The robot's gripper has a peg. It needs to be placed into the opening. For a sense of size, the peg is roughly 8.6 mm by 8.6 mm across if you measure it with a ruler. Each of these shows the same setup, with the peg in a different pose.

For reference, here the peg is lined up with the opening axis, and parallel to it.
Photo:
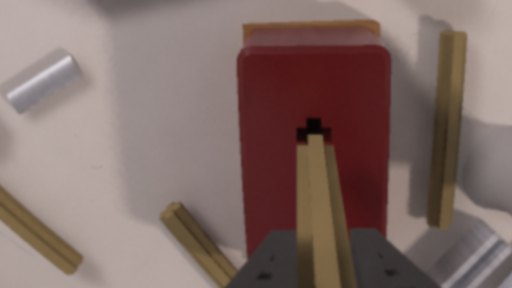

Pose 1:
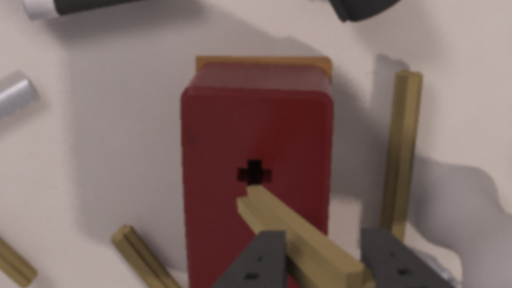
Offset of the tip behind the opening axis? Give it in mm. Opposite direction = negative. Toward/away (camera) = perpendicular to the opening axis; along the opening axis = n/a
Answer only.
1.5

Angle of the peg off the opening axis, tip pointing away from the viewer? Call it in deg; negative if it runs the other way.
18
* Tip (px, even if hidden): (254, 202)
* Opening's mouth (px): (254, 175)
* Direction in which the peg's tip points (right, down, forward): [-0.33, 0.11, 0.94]

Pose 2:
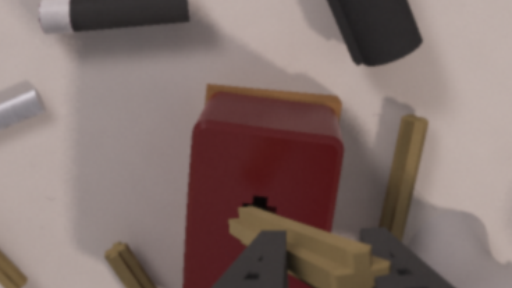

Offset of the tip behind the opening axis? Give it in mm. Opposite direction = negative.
-2.7

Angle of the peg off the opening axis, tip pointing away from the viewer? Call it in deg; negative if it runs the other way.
24
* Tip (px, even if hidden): (246, 224)
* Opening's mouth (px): (258, 211)
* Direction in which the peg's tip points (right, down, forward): [-0.37, 0.21, 0.90]

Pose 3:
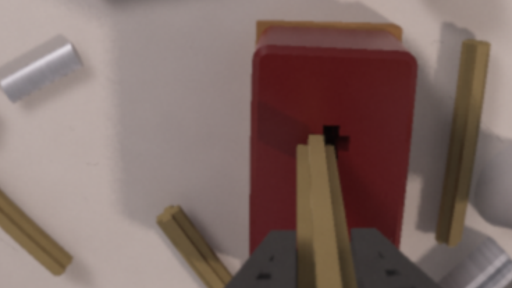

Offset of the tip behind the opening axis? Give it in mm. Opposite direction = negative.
1.1

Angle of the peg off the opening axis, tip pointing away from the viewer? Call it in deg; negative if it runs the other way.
0
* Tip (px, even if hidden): (315, 151)
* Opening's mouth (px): (330, 143)
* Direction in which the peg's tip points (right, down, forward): [-0.07, -0.16, 0.98]

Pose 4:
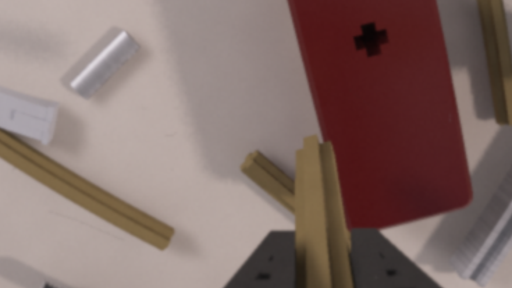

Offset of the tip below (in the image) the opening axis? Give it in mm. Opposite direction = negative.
22.6

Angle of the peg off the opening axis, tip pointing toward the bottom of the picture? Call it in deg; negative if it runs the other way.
0
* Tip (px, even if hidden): (314, 151)
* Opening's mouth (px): (371, 39)
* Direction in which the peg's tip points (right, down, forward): [-0.07, -0.16, 0.98]

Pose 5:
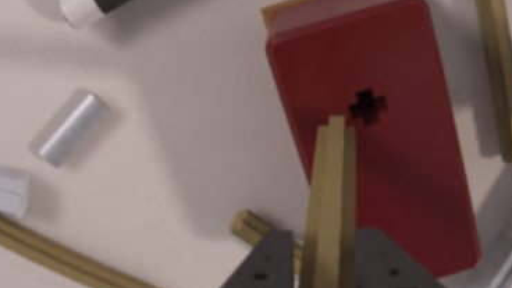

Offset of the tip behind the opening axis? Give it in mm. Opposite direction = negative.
2.9

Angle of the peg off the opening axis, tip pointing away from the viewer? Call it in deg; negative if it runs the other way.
0
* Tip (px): (336, 131)
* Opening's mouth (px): (368, 107)
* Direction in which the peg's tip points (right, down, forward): [0.02, -0.26, 0.97]

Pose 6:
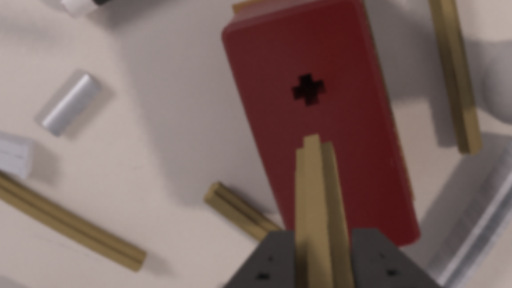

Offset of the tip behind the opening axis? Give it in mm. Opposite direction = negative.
7.1

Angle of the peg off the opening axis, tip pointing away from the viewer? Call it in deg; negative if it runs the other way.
4
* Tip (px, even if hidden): (315, 151)
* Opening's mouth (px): (308, 90)
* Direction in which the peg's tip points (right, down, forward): [-0.07, -0.16, 0.98]

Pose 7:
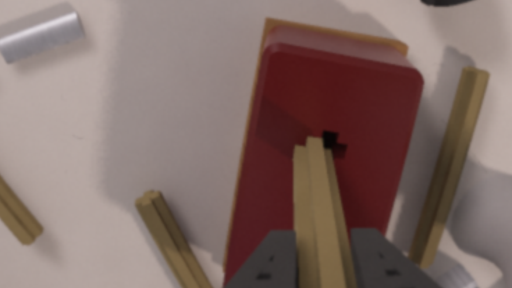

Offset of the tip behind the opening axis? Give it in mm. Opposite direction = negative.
0.2

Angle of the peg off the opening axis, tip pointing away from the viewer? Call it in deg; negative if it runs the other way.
0
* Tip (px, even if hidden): (311, 153)
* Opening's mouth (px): (327, 149)
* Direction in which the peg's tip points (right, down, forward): [-0.09, -0.14, 0.99]
